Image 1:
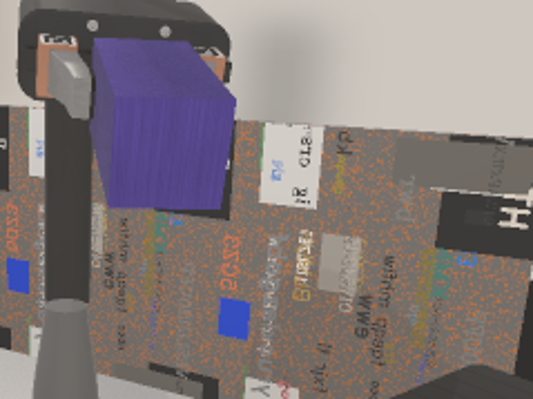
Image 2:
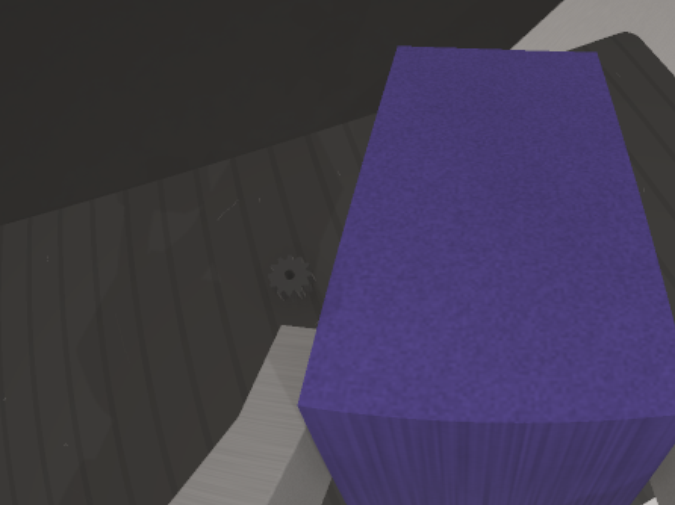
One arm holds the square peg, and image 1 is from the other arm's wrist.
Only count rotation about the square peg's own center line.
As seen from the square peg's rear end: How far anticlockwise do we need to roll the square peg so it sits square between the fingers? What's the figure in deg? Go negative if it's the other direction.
2.0
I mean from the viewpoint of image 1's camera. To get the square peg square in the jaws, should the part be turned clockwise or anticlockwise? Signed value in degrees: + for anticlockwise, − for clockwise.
-2.0
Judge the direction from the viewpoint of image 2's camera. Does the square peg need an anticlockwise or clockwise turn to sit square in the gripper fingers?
Anticlockwise
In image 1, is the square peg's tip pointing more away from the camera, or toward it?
Toward
